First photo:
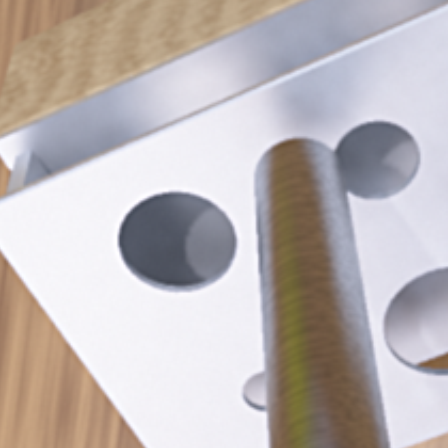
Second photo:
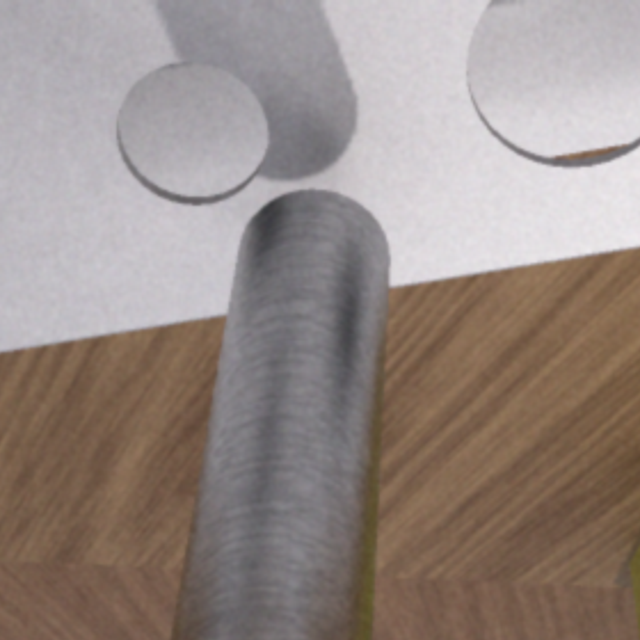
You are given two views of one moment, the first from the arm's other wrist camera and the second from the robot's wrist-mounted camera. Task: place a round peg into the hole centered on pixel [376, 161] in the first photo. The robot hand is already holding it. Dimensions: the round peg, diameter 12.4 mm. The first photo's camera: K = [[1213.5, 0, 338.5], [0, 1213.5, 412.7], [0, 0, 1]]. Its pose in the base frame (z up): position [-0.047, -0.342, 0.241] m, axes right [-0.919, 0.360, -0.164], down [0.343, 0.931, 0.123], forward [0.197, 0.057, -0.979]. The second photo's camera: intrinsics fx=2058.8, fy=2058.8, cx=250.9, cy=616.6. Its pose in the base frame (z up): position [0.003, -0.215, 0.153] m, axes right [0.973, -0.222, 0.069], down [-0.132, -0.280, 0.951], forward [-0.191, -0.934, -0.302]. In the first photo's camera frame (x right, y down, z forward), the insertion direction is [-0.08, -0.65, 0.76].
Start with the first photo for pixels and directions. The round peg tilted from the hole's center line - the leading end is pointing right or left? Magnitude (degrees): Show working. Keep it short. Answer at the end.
Leading end at (299, 178)
50 mm back along its center line: (325, 416)
If it were straight, that would be at (325, 417)
The difference has a component of 0.6 px right
At about 9.5 px/mm, that's 0.6 / 9.5 = 0.1 mm
Its back end leans asin(0.1 / 50) = 0° that way
Final answer: 0°
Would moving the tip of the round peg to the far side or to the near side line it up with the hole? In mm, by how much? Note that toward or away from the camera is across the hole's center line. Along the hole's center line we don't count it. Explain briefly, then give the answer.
The first photo: leading end at (299, 178), hole at (376, 161)
The second photo: leading end at (314, 259), hole at (192, 135)
Let g be the gap along the axis, d the offset away from the first photo's camera, and s the offset to the right in the first photo
s ≈ -11.1 mm
In the first photo it looks 0.0 mm out along the axis: 0.49 g + 0.87 d + 0.05 s = 0.0
In the second photo it looks 7.2 mm out along the axis: 0.42 g - 0.89 d + 0.18 s = 7.2
Solving: g = 10.6 mm, d = -5.3 mm
Final answer: 5.3 mm to the far side
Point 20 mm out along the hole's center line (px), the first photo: (391, 235)
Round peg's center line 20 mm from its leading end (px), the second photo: (300, 385)
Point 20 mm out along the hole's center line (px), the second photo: (166, 244)
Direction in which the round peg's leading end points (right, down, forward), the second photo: [0.08, -0.60, 0.79]
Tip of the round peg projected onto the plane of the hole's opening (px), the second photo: (320, 201)
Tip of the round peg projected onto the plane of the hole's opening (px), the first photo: (295, 141)
